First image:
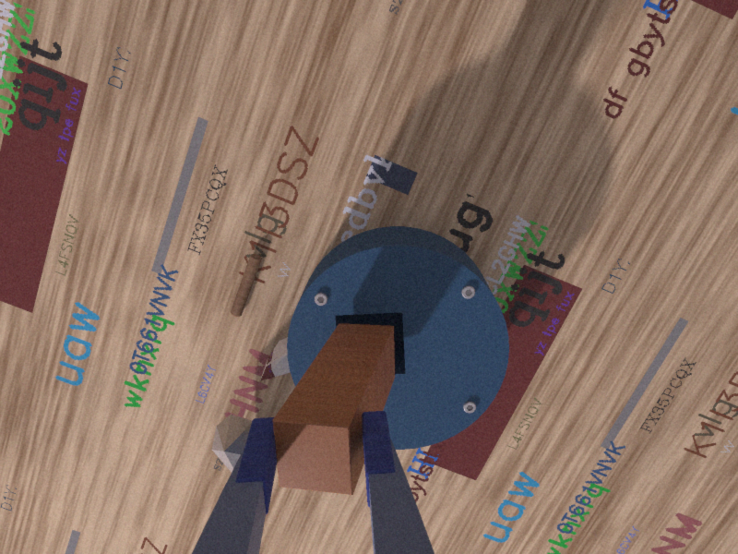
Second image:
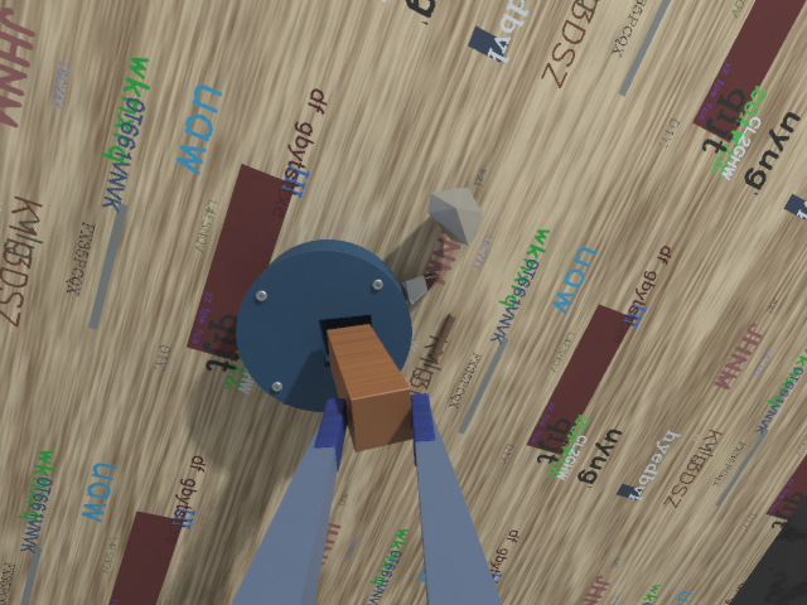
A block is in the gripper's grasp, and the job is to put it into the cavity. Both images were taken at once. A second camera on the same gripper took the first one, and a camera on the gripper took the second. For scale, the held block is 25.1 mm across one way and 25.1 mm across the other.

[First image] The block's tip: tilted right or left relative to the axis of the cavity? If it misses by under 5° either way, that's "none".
Right
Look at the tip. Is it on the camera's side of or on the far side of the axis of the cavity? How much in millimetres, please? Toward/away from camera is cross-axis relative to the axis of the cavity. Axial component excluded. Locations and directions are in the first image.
Camera's side, 0.5 mm
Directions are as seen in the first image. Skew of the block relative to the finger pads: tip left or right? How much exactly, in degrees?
Right, 15°
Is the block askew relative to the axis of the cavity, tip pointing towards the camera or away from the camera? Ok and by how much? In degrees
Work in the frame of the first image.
Towards, 1°
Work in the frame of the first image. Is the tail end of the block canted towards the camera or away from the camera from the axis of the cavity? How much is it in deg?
Away, 1°
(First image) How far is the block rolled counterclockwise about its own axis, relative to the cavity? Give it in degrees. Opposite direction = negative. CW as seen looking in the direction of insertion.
-1
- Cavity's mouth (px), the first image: (370, 345)
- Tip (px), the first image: (367, 349)
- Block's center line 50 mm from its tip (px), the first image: (339, 405)
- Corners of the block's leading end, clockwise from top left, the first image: (339, 323), (393, 325), (395, 376), (342, 373)
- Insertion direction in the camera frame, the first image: [0.03, -0.29, 0.96]
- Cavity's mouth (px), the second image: (347, 341)
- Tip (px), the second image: (349, 346)
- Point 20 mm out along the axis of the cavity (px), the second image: (347, 354)
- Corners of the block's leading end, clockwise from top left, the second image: (326, 329), (369, 323), (372, 362), (330, 369)
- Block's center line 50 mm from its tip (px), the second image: (366, 384)
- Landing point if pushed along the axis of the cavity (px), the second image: (350, 342)
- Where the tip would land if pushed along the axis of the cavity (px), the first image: (367, 343)
